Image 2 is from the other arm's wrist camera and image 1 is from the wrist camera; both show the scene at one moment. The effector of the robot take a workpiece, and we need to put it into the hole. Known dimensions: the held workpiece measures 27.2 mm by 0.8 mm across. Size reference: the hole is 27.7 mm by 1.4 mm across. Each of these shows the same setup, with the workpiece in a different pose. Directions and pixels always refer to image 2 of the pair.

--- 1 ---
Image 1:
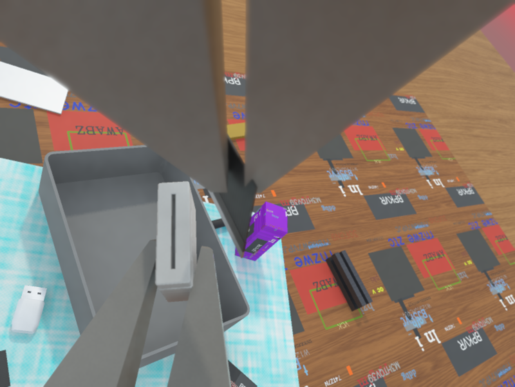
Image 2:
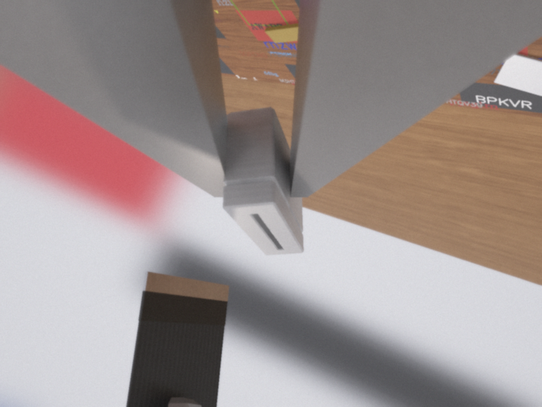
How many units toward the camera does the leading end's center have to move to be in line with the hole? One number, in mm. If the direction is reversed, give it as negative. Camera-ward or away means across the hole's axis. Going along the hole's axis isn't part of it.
+3
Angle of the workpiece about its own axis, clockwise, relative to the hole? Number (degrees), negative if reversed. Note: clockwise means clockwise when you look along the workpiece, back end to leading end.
-20
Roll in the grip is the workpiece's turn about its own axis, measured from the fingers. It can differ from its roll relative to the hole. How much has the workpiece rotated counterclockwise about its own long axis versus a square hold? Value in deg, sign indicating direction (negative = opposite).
+26
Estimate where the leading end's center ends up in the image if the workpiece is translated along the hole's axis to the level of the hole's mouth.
[194, 235]

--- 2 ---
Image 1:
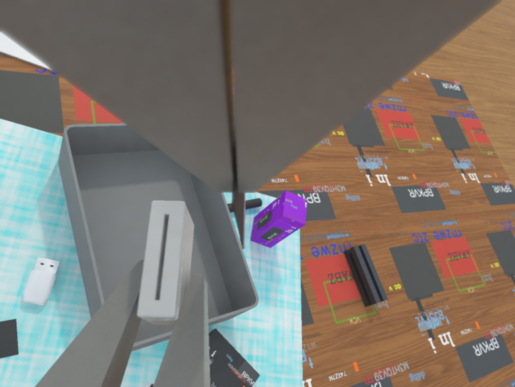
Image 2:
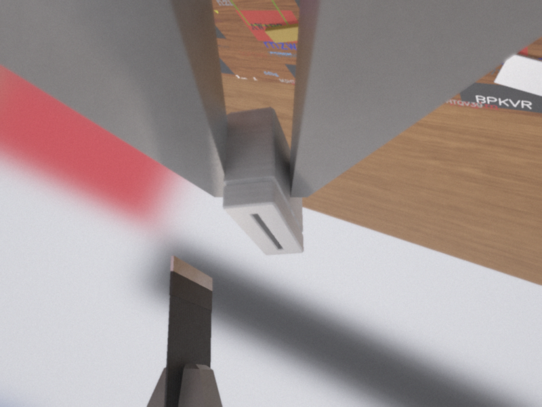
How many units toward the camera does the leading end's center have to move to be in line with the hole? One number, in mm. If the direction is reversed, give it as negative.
+23
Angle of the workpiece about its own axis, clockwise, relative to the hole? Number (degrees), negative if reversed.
-1
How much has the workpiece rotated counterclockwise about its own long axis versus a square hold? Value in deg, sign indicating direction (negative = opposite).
0
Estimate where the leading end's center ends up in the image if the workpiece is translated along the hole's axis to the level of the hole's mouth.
[194, 257]

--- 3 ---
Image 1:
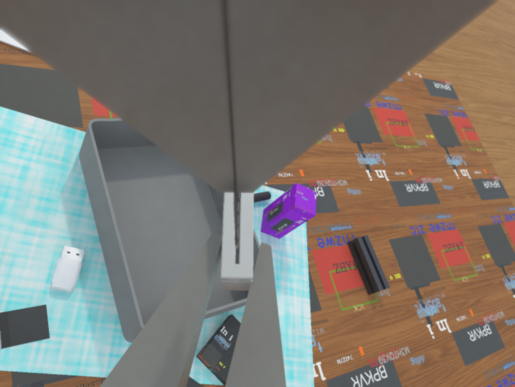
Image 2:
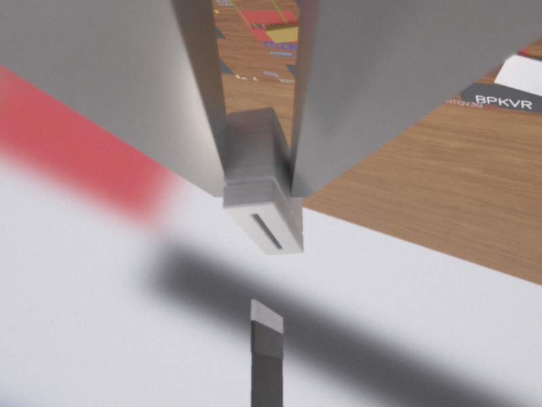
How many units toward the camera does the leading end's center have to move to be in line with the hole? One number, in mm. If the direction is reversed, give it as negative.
0
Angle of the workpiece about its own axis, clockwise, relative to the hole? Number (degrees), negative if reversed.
0
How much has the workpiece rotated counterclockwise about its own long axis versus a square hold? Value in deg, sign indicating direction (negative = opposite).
0
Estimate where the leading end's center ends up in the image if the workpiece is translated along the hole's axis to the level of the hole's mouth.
[268, 234]

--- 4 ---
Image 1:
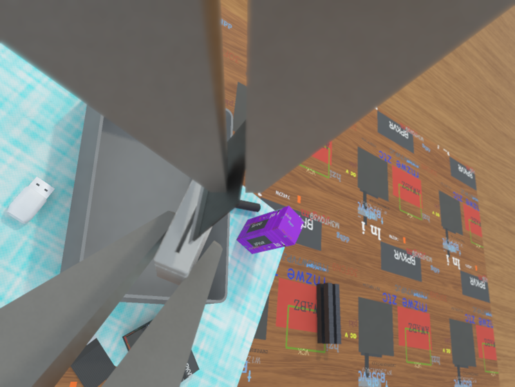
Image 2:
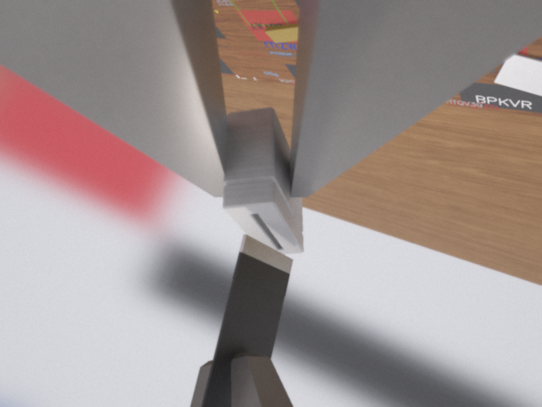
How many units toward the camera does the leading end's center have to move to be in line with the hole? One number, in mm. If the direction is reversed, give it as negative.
+2
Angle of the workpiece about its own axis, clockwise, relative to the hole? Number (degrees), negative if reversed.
-11
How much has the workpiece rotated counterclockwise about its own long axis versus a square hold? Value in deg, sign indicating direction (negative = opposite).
-8
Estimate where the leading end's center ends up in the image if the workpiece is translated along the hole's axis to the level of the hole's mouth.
[271, 236]
